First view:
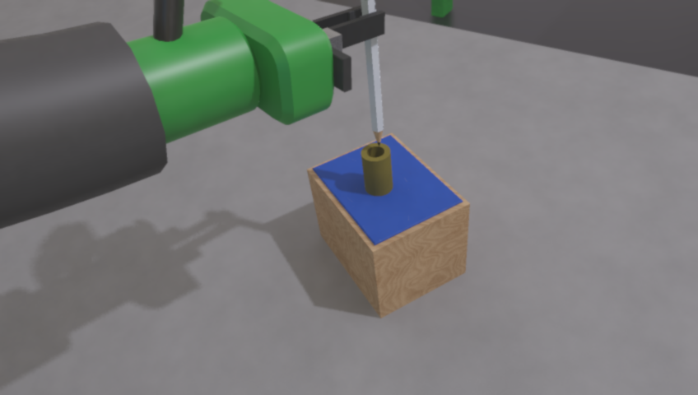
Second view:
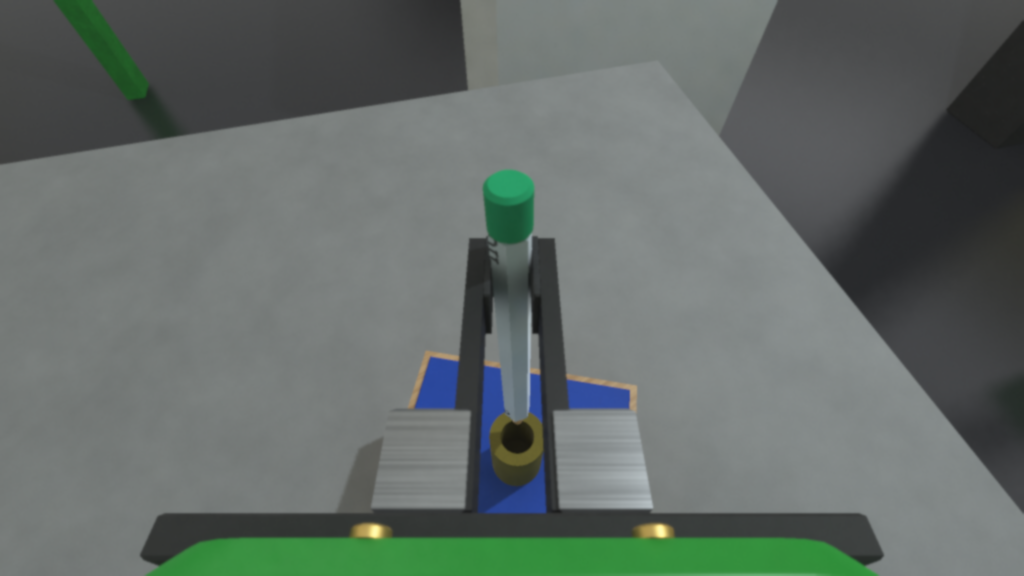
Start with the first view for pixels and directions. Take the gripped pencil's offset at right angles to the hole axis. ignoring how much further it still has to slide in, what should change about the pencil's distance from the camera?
make it closer
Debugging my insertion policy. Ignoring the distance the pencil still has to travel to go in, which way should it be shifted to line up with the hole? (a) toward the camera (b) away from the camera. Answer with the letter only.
a
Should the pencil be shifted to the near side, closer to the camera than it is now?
Yes
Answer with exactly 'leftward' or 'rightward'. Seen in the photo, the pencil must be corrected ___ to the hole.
leftward
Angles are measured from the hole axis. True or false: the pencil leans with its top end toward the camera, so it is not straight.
False
